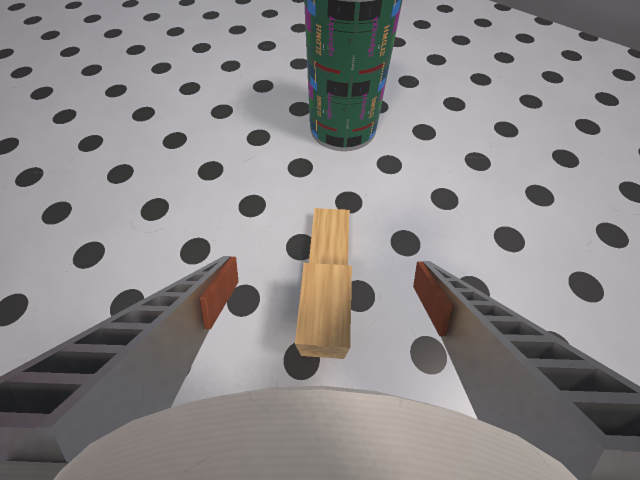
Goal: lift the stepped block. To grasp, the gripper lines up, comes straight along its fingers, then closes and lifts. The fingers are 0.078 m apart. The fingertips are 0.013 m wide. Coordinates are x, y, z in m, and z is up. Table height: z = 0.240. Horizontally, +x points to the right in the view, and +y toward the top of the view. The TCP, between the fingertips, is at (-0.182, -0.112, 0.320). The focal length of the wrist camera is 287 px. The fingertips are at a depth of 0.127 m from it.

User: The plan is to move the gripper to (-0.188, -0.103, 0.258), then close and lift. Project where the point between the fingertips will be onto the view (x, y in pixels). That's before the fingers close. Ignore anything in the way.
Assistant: (316, 295)

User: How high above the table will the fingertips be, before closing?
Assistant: 0.018 m

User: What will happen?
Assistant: It's held firmly, and lifts cleanly.

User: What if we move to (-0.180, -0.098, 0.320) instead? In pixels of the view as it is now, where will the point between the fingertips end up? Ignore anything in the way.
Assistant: (331, 244)

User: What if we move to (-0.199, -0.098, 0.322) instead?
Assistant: (288, 243)
